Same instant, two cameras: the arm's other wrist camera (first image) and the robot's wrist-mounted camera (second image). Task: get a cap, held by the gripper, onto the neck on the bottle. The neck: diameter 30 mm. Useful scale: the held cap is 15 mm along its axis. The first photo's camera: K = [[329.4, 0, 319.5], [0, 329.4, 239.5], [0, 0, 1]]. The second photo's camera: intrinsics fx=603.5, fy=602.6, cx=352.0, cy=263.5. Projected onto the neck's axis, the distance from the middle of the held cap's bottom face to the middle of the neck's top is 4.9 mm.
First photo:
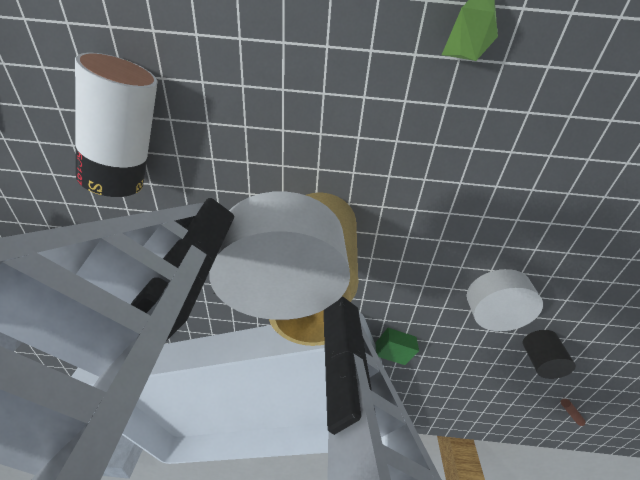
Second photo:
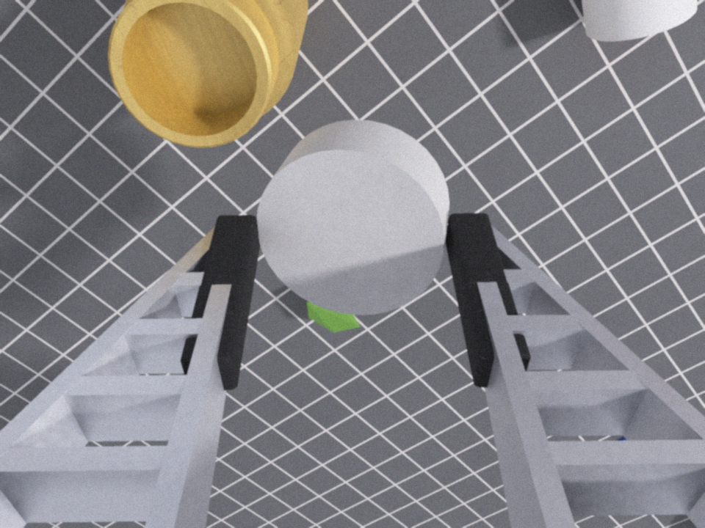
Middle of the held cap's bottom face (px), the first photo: [282, 240]
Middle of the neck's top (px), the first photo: [308, 321]
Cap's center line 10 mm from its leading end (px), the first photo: [281, 267]
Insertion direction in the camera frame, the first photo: [0.07, -0.59, 0.80]
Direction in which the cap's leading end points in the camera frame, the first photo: [-0.07, -0.70, 0.71]
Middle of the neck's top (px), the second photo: [190, 73]
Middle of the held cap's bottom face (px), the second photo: [362, 202]
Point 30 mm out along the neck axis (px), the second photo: [145, 135]
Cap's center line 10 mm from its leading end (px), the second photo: [353, 226]
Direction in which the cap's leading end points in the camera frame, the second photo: [0.19, -0.54, 0.82]
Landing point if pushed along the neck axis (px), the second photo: [361, 190]
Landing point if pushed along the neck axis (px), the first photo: [284, 230]
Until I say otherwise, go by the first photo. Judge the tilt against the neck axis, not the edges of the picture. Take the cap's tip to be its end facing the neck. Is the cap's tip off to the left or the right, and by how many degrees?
The left, 9°
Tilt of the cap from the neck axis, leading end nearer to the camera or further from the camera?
Nearer
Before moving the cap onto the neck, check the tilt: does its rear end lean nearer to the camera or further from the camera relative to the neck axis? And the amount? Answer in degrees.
7° further
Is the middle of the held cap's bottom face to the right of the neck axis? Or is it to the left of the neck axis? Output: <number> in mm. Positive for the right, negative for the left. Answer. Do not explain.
-13
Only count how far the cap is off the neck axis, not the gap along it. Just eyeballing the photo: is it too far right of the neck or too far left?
It's too far left.
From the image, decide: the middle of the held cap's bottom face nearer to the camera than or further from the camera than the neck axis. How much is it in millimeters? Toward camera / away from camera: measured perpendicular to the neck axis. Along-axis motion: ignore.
38 mm nearer
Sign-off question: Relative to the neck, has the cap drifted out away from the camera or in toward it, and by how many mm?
In toward the camera, 38 mm
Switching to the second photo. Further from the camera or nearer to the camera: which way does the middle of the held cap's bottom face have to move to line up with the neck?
Nearer
